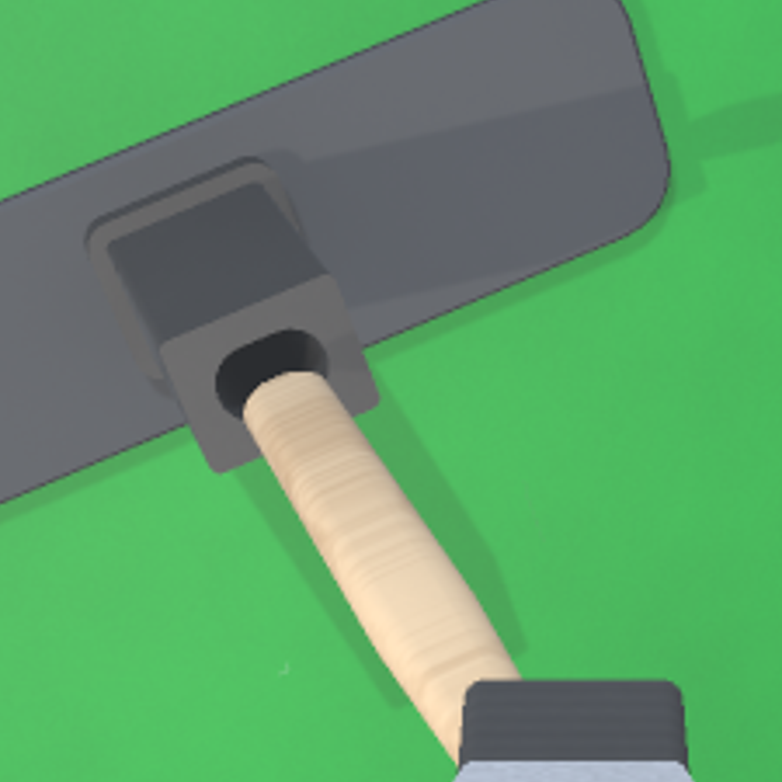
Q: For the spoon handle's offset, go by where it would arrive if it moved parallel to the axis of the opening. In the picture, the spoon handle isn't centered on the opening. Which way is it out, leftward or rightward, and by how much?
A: Leftward, 0.6 mm
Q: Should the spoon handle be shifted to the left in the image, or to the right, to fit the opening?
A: It should be shifted to the right.
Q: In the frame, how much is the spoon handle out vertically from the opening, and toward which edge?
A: 0.6 mm, toward the top edge
